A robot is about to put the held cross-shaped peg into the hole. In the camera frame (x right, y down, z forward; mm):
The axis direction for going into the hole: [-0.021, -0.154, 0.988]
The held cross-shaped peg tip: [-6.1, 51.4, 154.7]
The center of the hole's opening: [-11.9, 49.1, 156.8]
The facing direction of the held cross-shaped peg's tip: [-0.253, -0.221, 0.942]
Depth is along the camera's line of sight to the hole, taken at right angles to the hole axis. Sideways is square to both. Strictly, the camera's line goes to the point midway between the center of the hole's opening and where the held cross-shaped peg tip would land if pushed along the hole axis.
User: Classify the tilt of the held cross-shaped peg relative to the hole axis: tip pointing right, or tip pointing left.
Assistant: Left

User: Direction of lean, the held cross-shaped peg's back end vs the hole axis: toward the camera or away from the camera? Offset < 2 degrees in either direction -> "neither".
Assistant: Away

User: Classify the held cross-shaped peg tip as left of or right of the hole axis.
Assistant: Right

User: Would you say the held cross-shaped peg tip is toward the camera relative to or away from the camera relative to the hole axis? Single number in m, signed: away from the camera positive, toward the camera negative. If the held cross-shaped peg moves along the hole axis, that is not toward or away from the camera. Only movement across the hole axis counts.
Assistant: 0.0015
